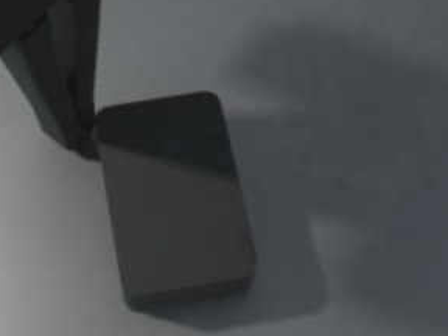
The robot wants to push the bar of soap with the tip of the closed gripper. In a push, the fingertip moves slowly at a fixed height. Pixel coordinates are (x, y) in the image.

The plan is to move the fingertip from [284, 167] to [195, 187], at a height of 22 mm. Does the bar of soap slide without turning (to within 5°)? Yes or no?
Yes
